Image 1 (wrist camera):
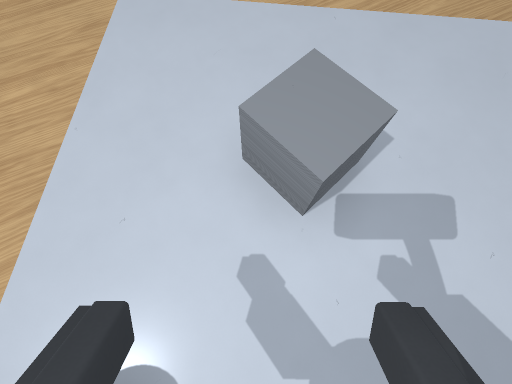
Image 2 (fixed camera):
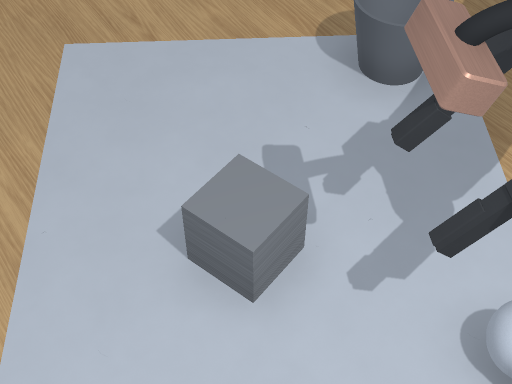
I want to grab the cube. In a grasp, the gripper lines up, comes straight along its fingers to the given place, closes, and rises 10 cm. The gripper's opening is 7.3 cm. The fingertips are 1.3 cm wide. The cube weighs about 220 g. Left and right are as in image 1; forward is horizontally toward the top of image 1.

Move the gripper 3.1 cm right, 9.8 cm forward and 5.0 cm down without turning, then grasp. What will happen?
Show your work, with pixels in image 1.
Open fingertips: (244, 134) and (366, 135)
Their height above the table: 4.7 cm
Way in: a finger hits the cube at (379, 128).
Answer: A finger hits the cube on the way in.

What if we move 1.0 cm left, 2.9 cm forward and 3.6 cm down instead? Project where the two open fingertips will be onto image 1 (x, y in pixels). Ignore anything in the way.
(151, 246) and (309, 247)

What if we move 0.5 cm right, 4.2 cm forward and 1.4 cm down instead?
(174, 204) and (355, 206)

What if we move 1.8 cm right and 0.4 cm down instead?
(194, 320) and (421, 321)

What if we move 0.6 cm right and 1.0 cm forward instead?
(156, 287) and (385, 288)

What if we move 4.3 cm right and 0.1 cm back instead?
(273, 324) and (510, 325)

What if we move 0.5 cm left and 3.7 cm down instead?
(155, 314) and (325, 315)
